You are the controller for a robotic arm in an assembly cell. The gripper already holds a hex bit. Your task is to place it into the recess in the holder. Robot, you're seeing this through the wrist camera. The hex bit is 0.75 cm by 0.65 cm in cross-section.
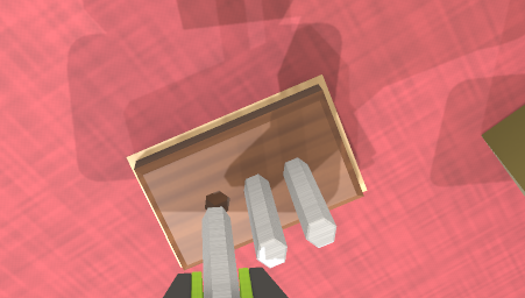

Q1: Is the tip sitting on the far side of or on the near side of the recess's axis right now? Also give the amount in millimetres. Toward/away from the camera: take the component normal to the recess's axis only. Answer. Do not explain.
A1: 2.1 mm to the near side
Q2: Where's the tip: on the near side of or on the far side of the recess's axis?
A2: Near side
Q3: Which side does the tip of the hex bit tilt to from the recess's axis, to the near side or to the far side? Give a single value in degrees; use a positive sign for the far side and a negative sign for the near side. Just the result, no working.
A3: 0
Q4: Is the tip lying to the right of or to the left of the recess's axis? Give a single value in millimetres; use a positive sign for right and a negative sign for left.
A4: -0.7
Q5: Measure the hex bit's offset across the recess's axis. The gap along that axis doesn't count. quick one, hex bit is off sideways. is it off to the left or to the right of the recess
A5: to the left
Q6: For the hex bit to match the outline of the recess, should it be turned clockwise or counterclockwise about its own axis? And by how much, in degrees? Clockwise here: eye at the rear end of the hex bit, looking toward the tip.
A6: 19° counterclockwise
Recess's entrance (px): (217, 203)
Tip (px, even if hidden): (216, 218)
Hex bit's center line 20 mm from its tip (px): (218, 248)
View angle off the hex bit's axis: 21°
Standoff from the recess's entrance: 17.0 mm
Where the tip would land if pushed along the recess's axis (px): (214, 196)
